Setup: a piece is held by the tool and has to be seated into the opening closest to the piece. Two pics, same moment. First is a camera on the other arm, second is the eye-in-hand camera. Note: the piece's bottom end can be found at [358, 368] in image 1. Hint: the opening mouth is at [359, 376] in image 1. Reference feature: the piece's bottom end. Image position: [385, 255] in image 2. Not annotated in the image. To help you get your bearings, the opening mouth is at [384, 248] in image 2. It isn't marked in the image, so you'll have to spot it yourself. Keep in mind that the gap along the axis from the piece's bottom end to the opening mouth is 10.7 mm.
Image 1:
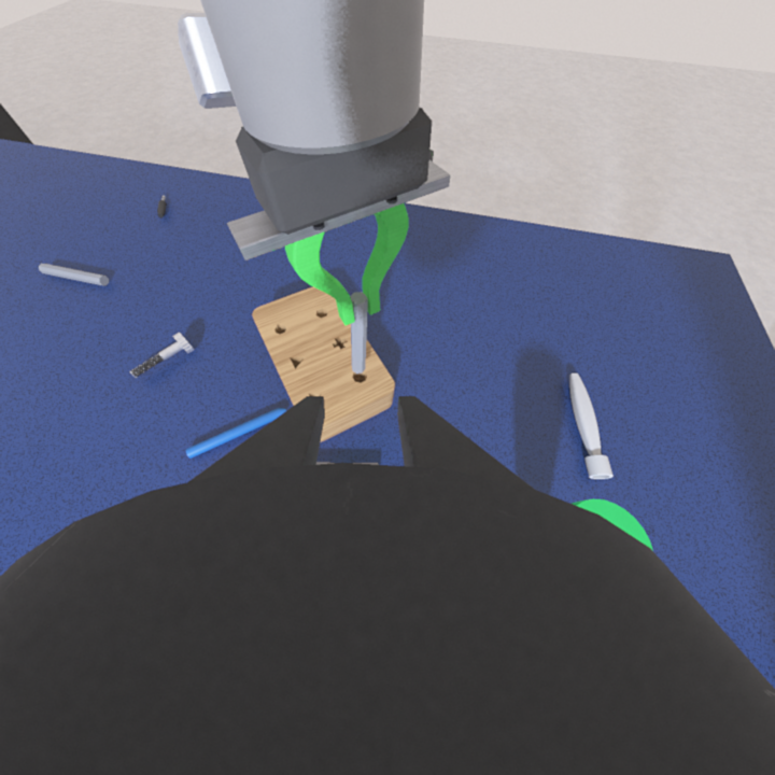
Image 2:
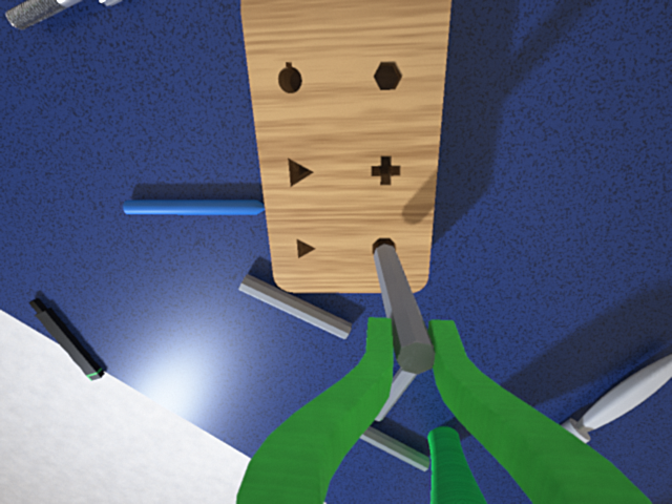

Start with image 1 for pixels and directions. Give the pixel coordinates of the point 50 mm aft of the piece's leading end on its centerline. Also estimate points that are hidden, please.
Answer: [358, 323]
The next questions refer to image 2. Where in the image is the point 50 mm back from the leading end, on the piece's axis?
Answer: [403, 314]
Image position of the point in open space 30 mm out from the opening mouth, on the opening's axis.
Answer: [387, 278]
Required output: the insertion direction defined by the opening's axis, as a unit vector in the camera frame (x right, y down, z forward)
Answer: [0.08, -0.41, 0.91]
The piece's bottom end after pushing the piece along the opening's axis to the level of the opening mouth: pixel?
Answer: [384, 245]
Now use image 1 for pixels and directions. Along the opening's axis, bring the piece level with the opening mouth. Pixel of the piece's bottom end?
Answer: [358, 374]
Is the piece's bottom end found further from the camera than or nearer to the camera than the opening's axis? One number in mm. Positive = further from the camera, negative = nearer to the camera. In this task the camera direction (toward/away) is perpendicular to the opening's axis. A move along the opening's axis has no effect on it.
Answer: 1
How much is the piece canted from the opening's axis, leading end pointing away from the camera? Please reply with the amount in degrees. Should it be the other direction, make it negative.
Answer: -4
